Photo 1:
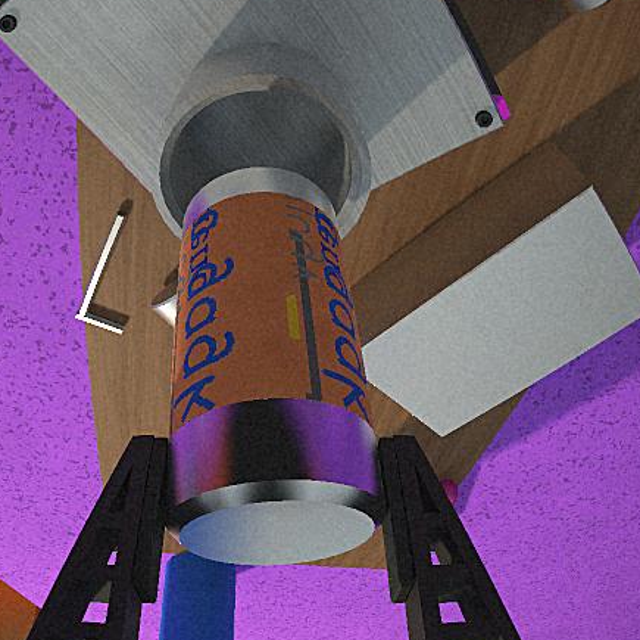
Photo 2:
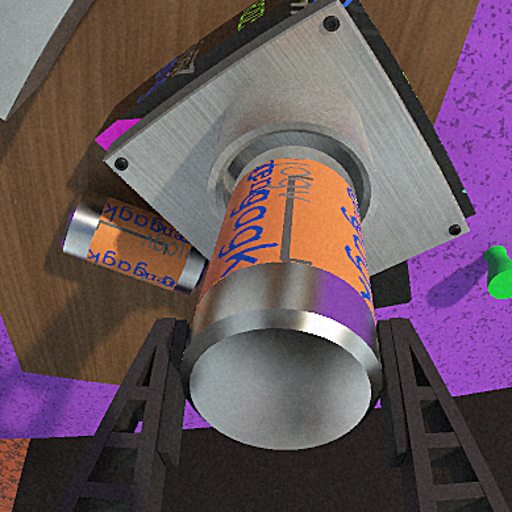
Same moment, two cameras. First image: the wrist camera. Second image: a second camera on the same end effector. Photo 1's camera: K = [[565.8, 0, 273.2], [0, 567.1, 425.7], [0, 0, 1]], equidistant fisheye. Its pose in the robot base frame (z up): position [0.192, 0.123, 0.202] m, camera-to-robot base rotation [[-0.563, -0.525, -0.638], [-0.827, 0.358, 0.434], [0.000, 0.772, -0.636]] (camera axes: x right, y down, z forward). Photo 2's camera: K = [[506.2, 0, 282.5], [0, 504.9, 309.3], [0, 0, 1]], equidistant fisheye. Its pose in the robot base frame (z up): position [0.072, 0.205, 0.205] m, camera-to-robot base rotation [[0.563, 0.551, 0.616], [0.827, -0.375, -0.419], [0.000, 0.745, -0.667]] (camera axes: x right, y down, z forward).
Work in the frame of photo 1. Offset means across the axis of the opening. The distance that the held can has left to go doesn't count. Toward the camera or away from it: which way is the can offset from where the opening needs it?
Away
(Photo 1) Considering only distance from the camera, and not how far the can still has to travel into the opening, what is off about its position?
It is too far from the camera
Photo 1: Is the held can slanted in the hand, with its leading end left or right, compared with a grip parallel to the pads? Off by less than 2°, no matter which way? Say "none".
Left
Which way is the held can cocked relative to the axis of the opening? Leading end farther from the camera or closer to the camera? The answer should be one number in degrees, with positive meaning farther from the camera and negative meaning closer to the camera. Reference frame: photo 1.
-9
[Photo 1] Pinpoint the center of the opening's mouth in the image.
[260, 179]
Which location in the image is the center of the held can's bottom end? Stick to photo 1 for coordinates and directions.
[259, 224]
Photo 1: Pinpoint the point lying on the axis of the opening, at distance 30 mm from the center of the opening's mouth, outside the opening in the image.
[257, 248]
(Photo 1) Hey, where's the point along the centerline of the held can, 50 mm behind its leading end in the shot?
[270, 419]
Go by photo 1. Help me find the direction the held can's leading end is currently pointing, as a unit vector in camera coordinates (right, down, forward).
[-0.05, -0.87, 0.50]
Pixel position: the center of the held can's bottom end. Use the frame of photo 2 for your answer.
[294, 200]
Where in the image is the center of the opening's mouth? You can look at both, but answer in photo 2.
[293, 197]
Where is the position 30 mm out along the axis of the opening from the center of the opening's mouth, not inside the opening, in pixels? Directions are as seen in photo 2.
[295, 267]
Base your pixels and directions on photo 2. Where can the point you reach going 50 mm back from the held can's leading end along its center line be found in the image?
[285, 316]
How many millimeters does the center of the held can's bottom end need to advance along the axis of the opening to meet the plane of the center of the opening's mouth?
10 mm
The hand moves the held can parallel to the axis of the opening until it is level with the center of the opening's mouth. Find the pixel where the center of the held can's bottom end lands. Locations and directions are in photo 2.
[293, 180]
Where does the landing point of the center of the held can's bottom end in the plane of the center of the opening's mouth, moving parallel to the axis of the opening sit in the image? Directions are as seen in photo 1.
[260, 203]
